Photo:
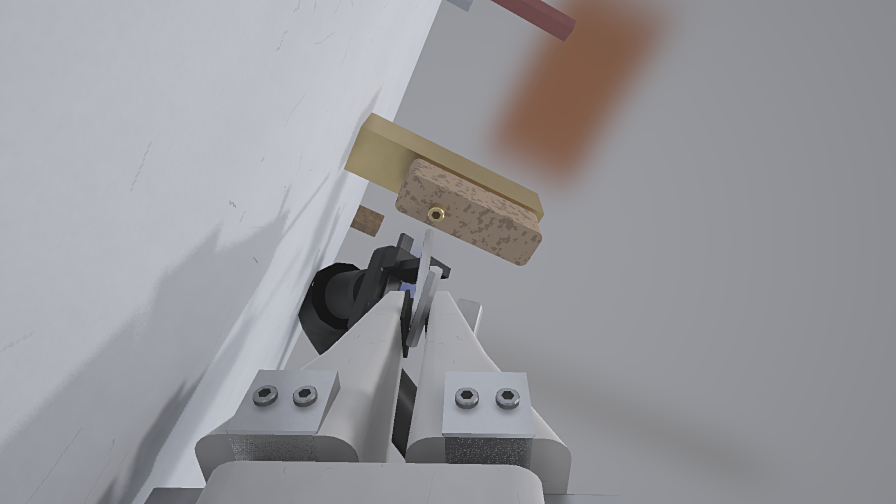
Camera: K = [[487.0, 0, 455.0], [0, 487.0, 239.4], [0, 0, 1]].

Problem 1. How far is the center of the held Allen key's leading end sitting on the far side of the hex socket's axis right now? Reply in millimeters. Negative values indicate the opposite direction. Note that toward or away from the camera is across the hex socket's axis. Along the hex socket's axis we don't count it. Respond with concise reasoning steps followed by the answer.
Tip at (429, 232), hex socket at (436, 215)
Gap along the axis ≈ 20.3 mm
Pushed straight in, it lands at (432, 213)
Its miss has a component of 0.6 px closer to the camera
Scale that way ≈ 1.86 px/mm
Offset = 0.6 / 1.86 = 0.3 mm
Answer: -0.3
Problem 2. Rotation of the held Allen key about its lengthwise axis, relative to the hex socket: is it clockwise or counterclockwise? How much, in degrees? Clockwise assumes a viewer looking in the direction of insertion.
Hard to tell from this view: somewhere between 8 degrees clockwise and 22 degrees counterclockwise. I'd look again from closer, or from another side.
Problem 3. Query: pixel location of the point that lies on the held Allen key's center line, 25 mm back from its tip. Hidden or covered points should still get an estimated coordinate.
(425, 259)
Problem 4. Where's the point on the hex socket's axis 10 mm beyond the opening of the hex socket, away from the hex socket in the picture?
(434, 223)
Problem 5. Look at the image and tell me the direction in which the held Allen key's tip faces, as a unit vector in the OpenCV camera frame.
[0.02, -0.46, 0.89]
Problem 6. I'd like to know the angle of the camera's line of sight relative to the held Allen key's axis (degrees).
27
